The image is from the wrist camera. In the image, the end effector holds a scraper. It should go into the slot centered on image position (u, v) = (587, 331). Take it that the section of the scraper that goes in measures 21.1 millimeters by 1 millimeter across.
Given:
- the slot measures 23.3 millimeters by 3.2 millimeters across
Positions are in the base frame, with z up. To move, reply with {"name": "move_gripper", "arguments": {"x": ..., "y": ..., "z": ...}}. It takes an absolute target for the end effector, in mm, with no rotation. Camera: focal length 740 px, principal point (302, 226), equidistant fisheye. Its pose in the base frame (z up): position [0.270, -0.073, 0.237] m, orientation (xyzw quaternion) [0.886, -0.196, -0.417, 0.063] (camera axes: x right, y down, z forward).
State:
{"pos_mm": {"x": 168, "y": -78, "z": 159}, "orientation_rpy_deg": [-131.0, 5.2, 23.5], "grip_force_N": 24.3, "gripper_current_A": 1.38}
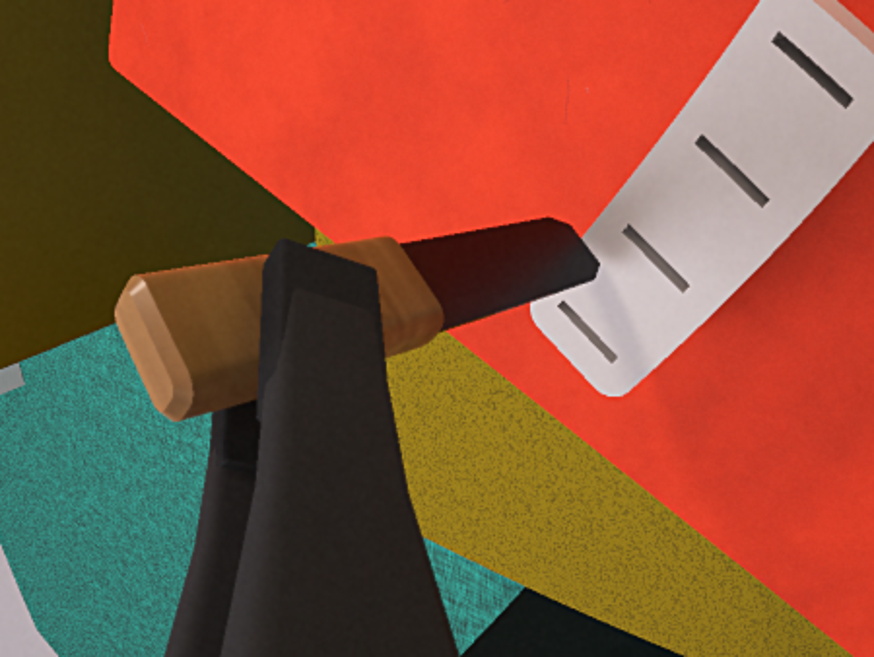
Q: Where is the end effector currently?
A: {"x": 168, "y": -78, "z": 159}
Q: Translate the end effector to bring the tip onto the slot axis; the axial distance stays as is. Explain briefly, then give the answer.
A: Now at {"x": 168, "y": -78, "z": 159}
Move by {"x": -11, "y": -24, "z": 0}
x: 168 - 11 = 157
y: -78 - 24 = -102
z: 159 + 0 = 159
Final answer: {"name": "move_gripper", "arguments": {"x": 157, "y": -102, "z": 159}}
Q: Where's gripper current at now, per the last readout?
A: 1.38 A
